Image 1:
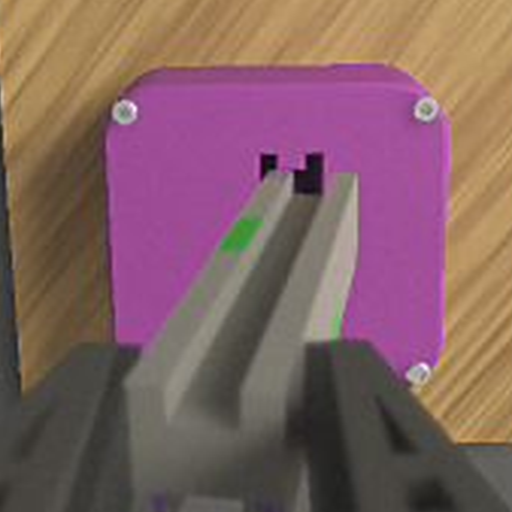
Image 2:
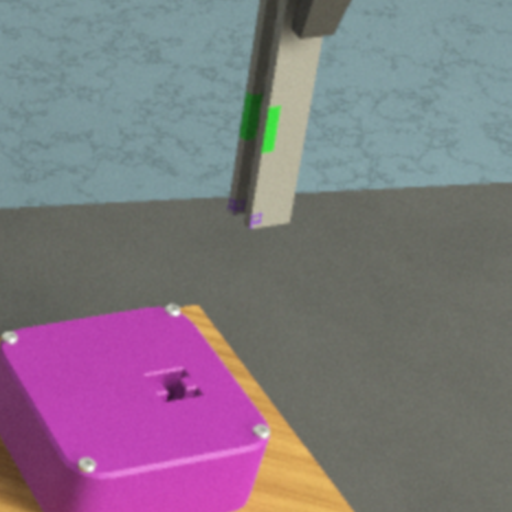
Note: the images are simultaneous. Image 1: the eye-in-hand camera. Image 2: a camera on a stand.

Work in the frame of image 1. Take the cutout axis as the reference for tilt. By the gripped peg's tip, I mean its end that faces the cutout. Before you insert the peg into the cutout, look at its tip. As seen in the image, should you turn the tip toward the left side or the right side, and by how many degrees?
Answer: The left side, 10 degrees
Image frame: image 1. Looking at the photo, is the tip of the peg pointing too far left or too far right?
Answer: It's pointing too far right.
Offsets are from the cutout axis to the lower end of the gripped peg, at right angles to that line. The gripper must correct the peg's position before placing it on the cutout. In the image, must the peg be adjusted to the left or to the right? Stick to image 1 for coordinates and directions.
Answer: To the left
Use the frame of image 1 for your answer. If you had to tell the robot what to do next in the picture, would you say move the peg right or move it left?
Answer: I'd say move it left.
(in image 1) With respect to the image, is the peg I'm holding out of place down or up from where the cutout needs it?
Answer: up
